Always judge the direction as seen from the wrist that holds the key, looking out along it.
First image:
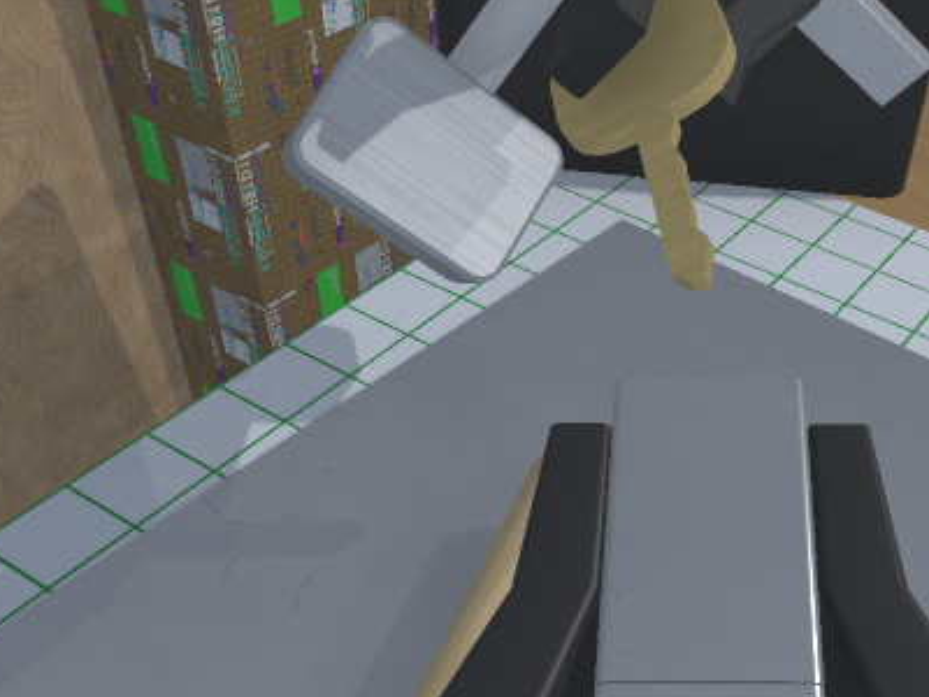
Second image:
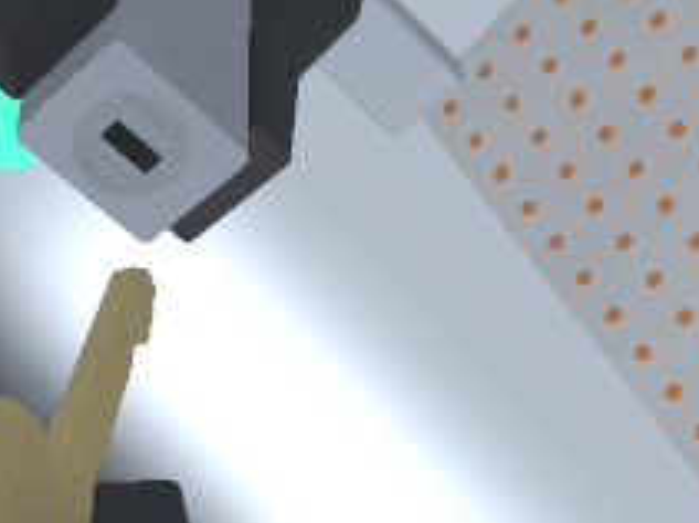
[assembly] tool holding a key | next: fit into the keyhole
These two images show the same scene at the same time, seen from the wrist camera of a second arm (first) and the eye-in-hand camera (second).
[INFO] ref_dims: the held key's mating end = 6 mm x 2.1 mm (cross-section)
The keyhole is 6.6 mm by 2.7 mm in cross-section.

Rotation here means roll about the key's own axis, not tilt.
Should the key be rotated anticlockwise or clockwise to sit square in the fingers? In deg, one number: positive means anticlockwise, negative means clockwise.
-22
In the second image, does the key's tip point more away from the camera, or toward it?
away
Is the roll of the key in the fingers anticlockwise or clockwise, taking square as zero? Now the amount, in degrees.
22° anticlockwise
